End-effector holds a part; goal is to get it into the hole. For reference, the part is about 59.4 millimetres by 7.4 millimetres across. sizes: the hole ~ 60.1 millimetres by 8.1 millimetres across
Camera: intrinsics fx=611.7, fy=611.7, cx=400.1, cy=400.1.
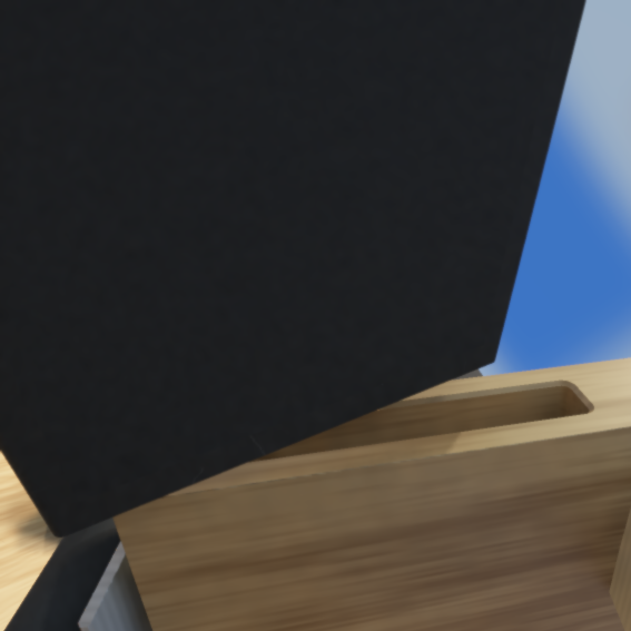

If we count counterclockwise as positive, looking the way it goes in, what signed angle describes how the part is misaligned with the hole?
19.2°

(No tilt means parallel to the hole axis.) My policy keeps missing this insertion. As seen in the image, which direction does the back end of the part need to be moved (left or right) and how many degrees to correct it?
Left, 2.7 degrees

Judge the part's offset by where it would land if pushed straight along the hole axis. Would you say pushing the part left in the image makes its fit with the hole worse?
Yes

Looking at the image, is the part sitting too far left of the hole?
Yes

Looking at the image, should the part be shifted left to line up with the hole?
No

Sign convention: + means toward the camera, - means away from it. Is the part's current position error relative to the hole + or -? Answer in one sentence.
The error is +.

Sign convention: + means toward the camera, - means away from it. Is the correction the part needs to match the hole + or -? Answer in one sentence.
The correction is -.

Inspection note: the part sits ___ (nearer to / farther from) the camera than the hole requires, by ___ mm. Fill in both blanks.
Nearer to, 4.5 mm

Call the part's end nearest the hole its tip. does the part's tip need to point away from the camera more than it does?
no

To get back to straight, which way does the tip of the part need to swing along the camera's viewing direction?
Toward the camera
